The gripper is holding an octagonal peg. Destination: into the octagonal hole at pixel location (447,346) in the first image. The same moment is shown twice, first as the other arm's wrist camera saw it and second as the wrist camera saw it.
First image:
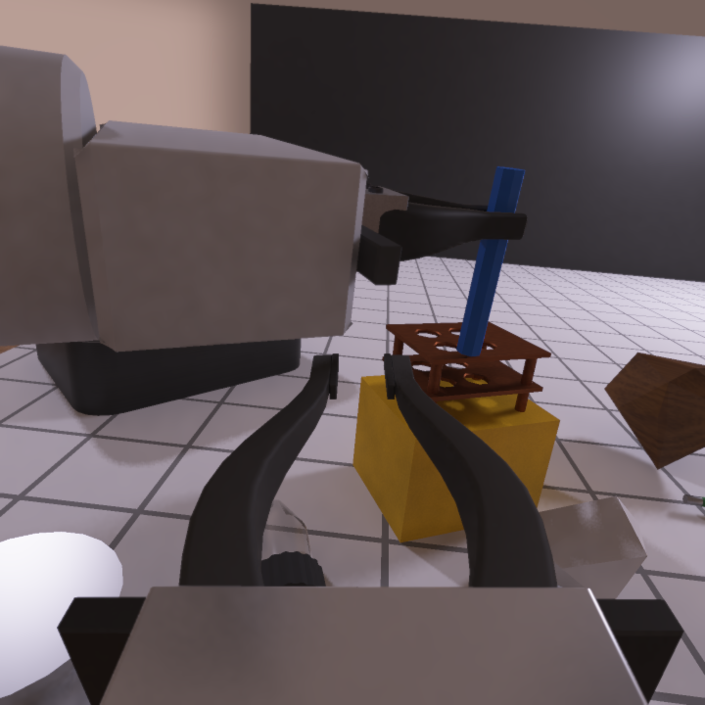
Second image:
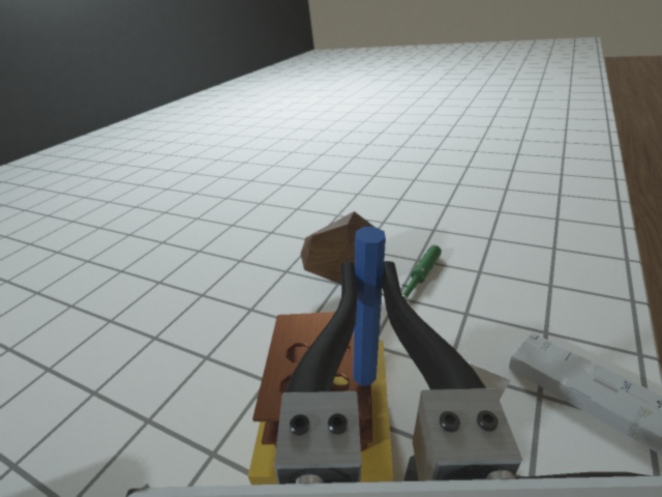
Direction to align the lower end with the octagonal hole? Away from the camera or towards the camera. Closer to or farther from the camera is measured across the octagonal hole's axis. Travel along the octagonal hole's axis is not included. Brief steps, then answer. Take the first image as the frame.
The first image: lower end at (468, 351), octagonal hole at (447, 346)
The second image: lower end at (364, 375), octagonal hole at (335, 384)
Let g be the gap along the axis, d the offset away from the first image's camera, and s the offset to the right in the first image
s ≈ 8.9 mm
In the first image it looks -0.7 mm out along the axis: 0.95 g + 0.31 d - 0.01 s = -0.7
In the second image it looks 12.8 mm across the axis (right is positive): -0.7 d + 0.71 s = 12.8
Solving: g = 2.4 mm, d = -9.3 mm
Final answer: Away
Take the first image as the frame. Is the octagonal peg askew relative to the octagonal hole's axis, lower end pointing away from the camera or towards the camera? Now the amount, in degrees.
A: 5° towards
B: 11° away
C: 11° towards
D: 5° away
D
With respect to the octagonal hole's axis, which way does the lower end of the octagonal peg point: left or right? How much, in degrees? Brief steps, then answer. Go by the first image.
Lower end at (468, 351)
50 mm back along its center line: (496, 231)
If it were straight, that would be at (490, 229)
The difference has a component of 6.1 px right
At about 2.72 px/mm, that's 6.1 / 2.72 = 2.2 mm
Its top leans asin(2.2 / 50) = 3° that way, so its lower end points left
Final answer: 3° left
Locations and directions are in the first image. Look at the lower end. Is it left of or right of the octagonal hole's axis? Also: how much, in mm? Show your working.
Lower end at (468, 351), octagonal hole at (447, 346)
Gap along the axis ≈ 2.3 mm
Pushed straight in, it lands at (467, 356)
Its miss has a component of 21.0 px right
Scale that way ≈ 2.36 px/mm
Offset = 21.0 / 2.36 = 8.9 mm
Final answer: 8.9 mm right
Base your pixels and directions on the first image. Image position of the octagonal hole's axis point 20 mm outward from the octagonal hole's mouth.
(455, 302)
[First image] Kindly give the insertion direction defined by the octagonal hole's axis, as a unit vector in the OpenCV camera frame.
[-0.08, 0.93, 0.35]
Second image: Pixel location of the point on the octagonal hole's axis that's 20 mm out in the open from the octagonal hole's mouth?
(330, 352)
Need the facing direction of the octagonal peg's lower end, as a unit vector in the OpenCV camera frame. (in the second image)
[0.01, 0.83, 0.56]
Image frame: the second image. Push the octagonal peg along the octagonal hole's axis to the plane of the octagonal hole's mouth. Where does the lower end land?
(365, 379)
